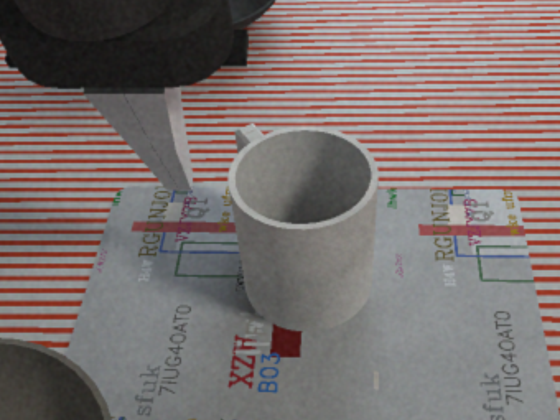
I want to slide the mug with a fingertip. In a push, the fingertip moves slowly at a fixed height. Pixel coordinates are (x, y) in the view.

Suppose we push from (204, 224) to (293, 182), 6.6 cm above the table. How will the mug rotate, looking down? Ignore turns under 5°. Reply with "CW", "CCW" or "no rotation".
CW
